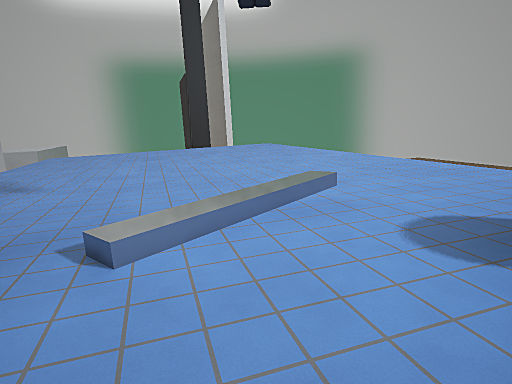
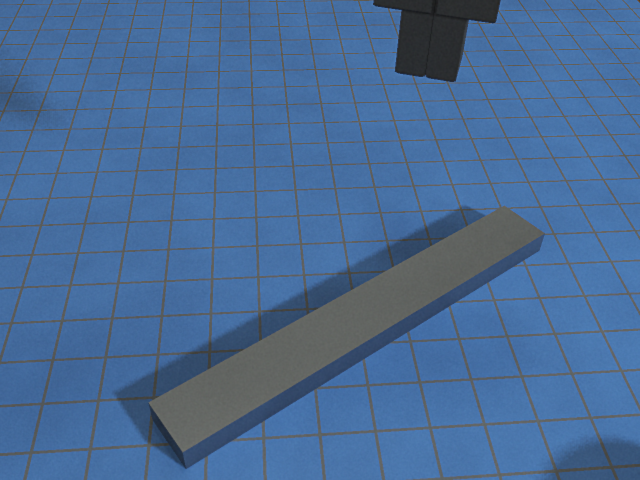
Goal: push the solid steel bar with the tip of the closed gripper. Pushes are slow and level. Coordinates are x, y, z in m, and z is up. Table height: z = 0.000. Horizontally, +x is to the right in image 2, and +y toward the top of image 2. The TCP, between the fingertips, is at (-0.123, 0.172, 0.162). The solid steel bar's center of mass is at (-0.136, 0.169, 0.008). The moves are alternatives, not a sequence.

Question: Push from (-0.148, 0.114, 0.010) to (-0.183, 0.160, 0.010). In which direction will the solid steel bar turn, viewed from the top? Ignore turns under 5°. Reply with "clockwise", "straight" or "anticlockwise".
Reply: clockwise

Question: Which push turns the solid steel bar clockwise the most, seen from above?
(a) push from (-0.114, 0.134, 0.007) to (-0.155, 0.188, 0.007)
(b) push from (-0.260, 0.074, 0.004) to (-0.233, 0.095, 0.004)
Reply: (a)

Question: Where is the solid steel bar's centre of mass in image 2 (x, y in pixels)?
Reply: (370, 316)
